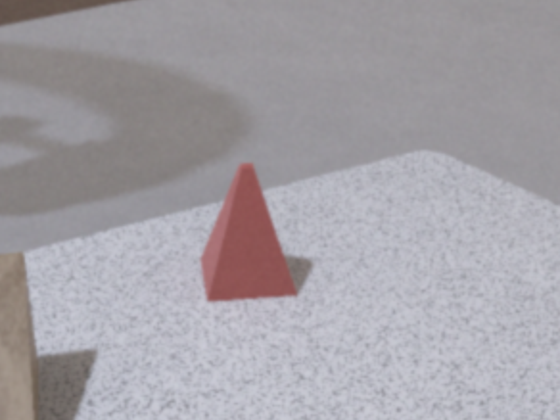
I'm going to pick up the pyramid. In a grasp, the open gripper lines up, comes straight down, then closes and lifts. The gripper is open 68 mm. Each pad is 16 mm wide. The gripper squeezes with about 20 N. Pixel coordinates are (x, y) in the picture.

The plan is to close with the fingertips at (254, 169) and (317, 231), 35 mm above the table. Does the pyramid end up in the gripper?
No
